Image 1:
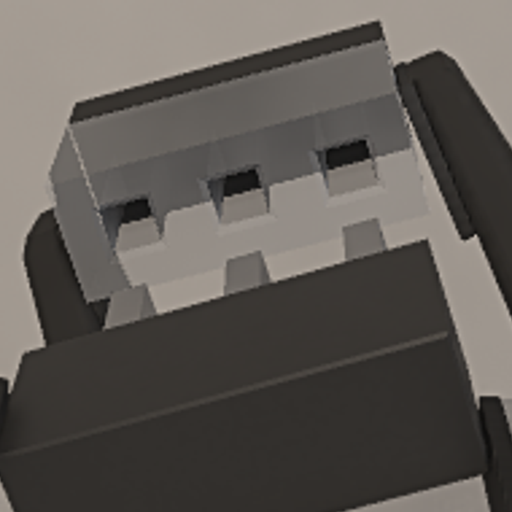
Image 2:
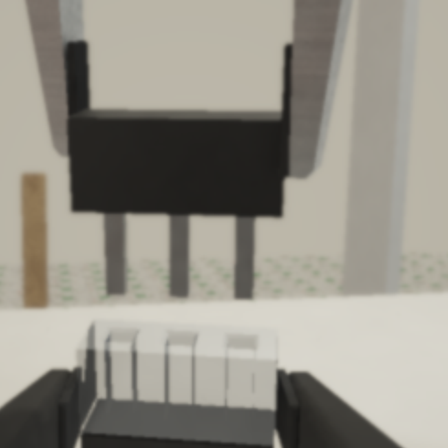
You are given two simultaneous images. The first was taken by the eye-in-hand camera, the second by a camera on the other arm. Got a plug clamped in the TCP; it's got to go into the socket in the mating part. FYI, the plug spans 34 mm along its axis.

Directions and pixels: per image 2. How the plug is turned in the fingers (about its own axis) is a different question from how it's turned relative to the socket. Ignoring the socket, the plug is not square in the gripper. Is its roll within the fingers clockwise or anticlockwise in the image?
Anticlockwise

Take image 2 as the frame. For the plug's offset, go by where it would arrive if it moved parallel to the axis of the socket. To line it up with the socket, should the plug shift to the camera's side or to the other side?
the other side

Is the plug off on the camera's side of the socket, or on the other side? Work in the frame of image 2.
the camera's side
